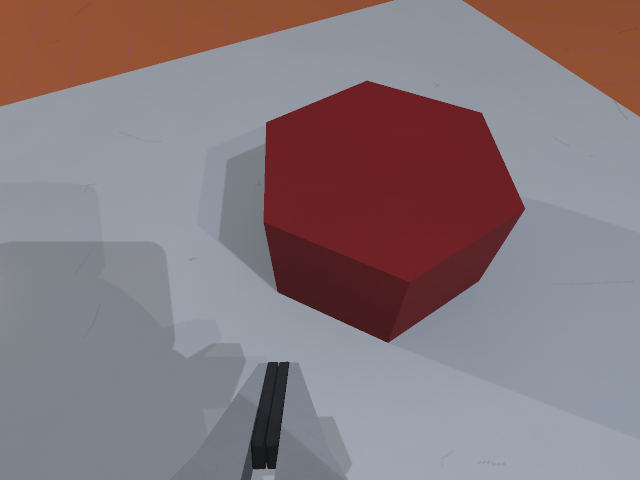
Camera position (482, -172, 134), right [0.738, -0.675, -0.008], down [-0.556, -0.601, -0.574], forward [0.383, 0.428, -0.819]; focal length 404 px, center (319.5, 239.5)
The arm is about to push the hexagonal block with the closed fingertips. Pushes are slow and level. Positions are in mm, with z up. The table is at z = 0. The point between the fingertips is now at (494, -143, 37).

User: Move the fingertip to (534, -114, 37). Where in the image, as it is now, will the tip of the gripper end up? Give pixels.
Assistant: (320, 213)

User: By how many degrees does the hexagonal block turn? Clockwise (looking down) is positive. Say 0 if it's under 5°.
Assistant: 9
